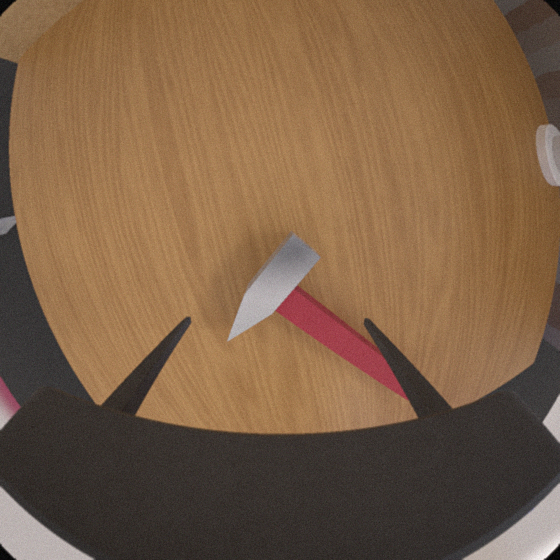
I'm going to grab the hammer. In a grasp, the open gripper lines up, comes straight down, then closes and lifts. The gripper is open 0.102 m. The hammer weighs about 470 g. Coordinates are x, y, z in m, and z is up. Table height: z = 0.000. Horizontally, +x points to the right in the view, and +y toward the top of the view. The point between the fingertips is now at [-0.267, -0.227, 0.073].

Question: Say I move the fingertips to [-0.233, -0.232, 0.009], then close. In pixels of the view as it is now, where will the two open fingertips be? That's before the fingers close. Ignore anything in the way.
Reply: [257, 291] and [376, 291]

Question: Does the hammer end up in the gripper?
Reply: No
